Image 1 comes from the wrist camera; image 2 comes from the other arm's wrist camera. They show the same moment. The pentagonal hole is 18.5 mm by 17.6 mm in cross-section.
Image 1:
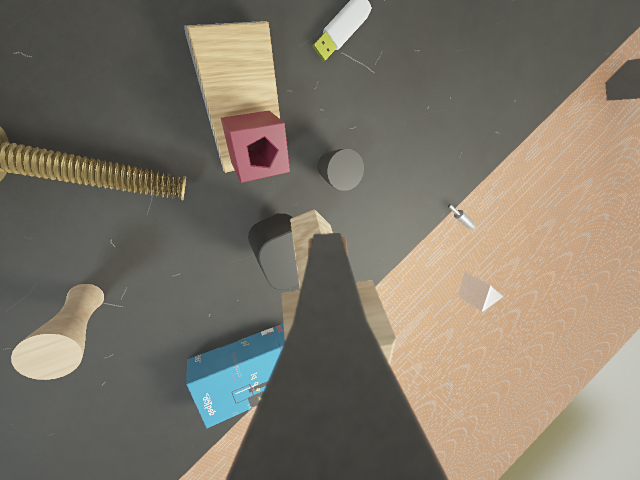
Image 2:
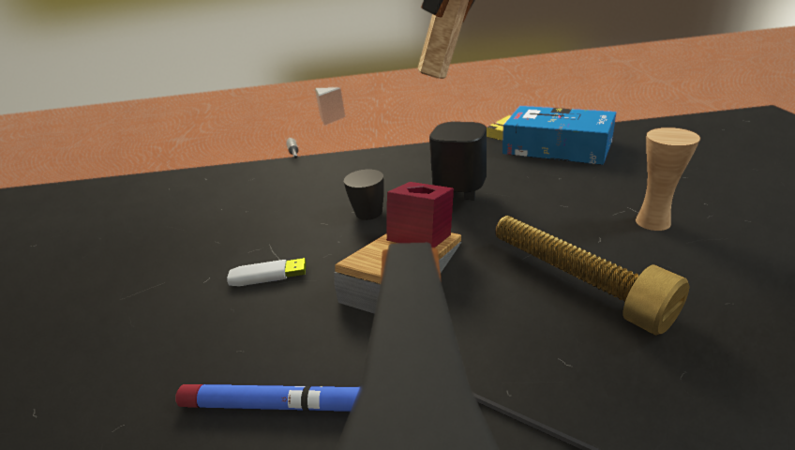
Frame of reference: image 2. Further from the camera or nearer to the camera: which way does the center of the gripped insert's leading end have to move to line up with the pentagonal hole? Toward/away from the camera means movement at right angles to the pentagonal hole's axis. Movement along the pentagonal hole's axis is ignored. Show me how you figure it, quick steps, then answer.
Image 2: tip at (430, 75), pentagonal hole at (421, 189)
Image 1: tip at (308, 226), pentagonal hole at (262, 153)
Let g be the gap along the axis, d the offset away from image 2's camera, and s the offset to the right in image 2
s ≈ 3.2 mm
In image 2 it looks 68.0 mm out along the axis: 0.97 g + 0.26 d = 68.0
In image 1 it looks 35.2 mm out along the axis: 0.39 g + 0.92 d - 0.06 s = 35.2
Solving: g = 67.5 mm, d = 9.9 mm
=> nearer
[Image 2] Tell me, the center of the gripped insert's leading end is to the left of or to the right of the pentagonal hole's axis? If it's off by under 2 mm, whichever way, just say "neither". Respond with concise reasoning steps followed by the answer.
Tip at (430, 75), pentagonal hole at (421, 189)
Gap along the axis ≈ 67.8 mm
Pushed straight in, it lands at (426, 186)
Its miss has a component of 5.0 px to the right
Scale that way ≈ 1.58 px/mm
Offset = 5.0 / 1.58 = 3.2 mm
=> right
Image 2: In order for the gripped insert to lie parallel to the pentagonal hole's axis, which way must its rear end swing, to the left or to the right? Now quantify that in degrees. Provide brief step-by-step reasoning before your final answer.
Tip at (430, 75)
30 mm back along its center line: (445, 21)
If it were straight, that would be at (433, 20)
The difference has a component of 12.8 px to the right
At about 1.76 px/mm, that's 12.8 / 1.76 = 7.3 mm
Its rear end leans asin(7.3 / 30) = 14° that way, so its tip points to the left
=> 14° left
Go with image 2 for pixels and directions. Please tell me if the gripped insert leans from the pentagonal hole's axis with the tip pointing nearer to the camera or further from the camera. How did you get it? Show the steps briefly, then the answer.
If it were straight, the gripped insert would be seen about 89° from end-on
It's seen about 84° from end-on
Its rear end leans 89 - 84 = 5° nearer to the camera, so its tip points further from the camera
=> further
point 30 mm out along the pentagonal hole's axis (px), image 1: (277, 172)
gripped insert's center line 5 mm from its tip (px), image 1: (310, 232)
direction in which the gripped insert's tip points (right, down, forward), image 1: [-0.16, -0.62, 0.77]
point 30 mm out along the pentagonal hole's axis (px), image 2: (422, 141)
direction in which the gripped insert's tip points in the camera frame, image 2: [-0.26, 0.87, 0.41]
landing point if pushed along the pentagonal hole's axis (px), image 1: (266, 169)
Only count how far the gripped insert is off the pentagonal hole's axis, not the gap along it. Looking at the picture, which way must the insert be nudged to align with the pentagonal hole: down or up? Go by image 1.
Up
